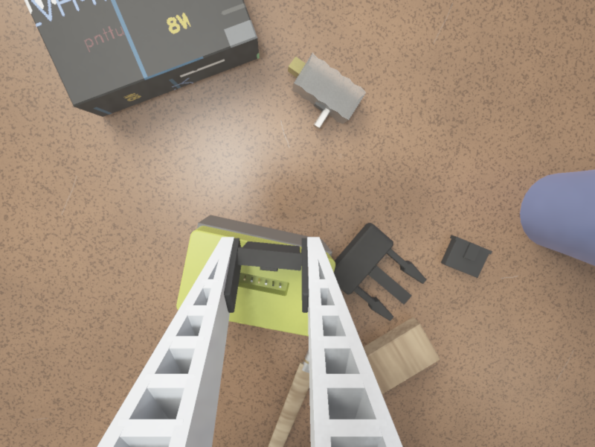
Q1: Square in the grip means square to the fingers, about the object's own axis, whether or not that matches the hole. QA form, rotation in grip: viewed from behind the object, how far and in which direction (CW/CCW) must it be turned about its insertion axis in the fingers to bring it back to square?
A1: 6° CCW
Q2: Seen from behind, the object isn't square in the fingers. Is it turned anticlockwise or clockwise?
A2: clockwise
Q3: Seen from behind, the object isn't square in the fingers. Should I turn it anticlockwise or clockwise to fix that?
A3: anticlockwise
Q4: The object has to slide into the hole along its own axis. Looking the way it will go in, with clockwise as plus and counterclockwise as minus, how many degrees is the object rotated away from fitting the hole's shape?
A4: -8°
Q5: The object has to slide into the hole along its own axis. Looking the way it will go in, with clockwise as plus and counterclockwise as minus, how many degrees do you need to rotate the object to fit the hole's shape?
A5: +8°
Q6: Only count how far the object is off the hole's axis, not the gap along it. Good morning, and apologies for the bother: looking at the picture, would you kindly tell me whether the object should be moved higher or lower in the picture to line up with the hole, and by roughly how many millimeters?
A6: Lower, by 14.6 mm
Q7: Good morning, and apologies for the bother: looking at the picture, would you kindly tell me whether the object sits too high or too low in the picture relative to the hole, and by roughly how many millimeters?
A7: Too high, by 14.6 mm
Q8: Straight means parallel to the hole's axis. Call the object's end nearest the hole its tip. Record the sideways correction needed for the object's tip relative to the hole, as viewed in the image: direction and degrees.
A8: Left, 4°
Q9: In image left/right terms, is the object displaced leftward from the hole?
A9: No
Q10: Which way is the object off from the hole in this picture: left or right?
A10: right
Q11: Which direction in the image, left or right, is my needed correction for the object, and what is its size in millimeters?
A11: Left, 4.4 mm
